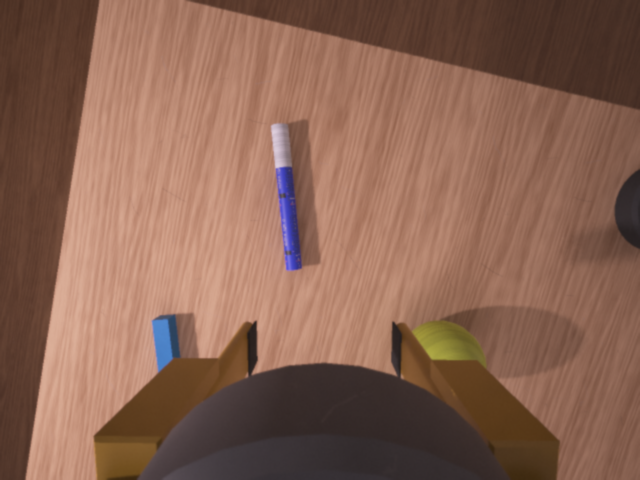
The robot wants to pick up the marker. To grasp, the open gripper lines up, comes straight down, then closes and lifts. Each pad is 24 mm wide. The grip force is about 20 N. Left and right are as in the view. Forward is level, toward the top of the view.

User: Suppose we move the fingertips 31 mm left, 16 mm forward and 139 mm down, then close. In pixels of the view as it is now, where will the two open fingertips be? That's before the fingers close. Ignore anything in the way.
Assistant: (257, 268) and (331, 268)

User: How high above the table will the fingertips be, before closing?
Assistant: 4 mm

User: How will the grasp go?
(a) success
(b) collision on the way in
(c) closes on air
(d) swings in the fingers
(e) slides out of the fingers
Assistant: a

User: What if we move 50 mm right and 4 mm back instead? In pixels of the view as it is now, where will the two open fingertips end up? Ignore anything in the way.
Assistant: (344, 347) and (479, 348)

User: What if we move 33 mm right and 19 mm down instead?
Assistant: (316, 328) and (438, 329)

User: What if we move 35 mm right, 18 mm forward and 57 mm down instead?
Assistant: (319, 285) and (422, 285)

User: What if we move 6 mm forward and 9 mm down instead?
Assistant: (260, 324) and (388, 324)

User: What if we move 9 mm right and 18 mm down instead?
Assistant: (278, 329) and (400, 329)

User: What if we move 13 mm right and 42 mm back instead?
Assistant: (281, 411) and (412, 412)

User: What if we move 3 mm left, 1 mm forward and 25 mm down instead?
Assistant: (262, 322) and (378, 323)

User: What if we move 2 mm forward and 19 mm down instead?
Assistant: (264, 325) and (384, 326)
